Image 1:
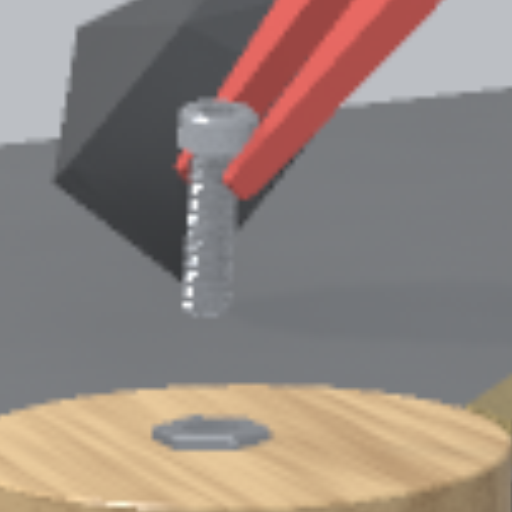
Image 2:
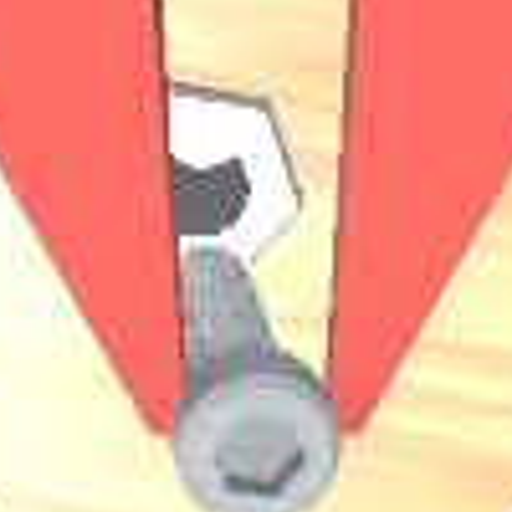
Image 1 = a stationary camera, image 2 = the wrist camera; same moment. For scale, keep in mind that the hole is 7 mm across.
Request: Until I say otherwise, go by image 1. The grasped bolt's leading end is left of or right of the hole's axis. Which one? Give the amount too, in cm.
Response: Left, 0.05 cm
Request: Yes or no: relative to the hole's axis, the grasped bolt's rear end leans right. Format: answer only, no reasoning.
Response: Yes
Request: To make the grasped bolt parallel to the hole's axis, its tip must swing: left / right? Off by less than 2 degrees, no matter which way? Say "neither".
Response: Right
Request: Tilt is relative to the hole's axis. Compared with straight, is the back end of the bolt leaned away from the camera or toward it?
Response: Toward the camera
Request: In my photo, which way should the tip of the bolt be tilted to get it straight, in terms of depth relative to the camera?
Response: Toward the camera
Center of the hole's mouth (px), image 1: (211, 426)
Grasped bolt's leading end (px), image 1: (205, 310)
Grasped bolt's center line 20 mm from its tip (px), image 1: (216, 146)
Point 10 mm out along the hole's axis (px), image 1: (210, 343)
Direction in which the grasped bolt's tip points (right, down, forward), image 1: [-0.07, 0.91, 0.41]
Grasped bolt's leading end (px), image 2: (205, 287)
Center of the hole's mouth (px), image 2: (198, 188)
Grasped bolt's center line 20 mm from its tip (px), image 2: (249, 422)
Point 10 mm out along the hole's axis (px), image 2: (195, 244)
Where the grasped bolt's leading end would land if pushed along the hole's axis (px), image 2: (209, 204)
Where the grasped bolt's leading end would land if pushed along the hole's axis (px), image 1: (207, 428)
